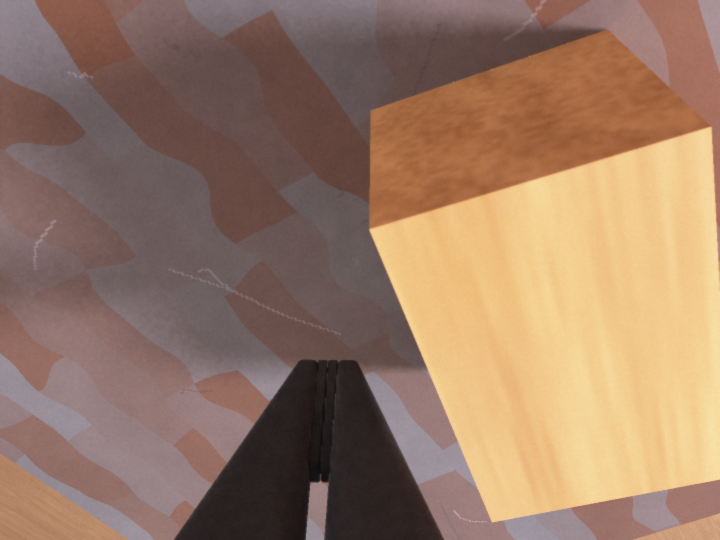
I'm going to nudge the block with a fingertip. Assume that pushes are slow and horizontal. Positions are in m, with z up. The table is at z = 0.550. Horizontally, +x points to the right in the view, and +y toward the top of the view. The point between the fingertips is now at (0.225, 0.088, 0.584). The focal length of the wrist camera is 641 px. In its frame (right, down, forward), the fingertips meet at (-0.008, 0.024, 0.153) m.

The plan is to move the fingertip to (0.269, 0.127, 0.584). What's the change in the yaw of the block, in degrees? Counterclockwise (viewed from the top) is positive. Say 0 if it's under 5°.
-39
